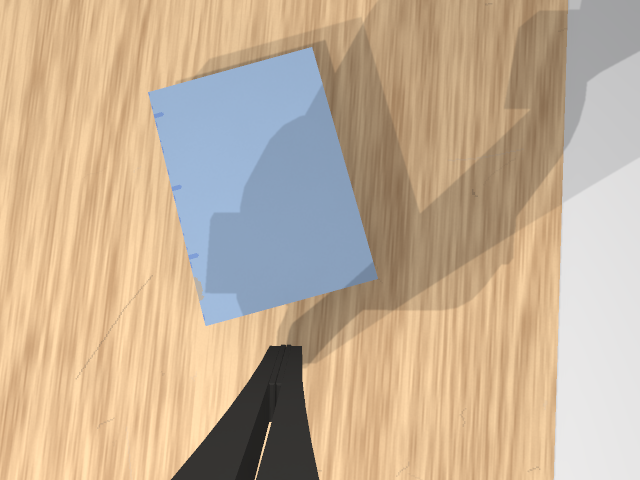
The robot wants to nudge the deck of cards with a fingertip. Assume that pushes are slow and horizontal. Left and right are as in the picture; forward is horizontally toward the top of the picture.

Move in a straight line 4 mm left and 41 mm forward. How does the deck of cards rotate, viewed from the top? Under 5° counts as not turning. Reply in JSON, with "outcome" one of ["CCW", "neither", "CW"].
{"outcome": "neither"}
